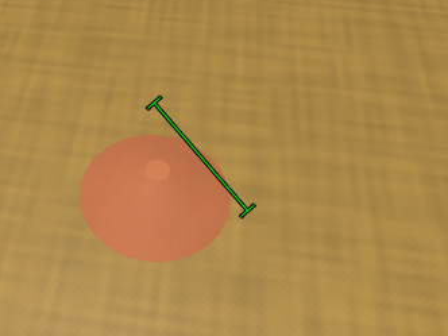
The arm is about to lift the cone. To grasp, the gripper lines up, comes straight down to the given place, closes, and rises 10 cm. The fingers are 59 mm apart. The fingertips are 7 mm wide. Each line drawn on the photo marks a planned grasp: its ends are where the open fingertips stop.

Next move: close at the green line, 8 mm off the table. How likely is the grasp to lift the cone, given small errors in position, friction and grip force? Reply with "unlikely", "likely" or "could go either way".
unlikely
